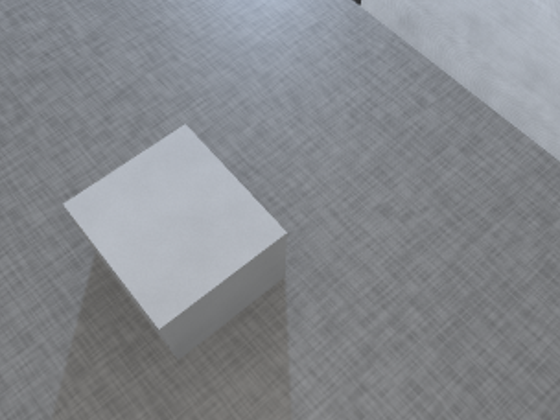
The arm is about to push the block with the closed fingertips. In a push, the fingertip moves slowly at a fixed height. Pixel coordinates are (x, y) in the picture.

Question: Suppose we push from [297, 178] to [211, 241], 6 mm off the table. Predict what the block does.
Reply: It slides along with almost no turn.
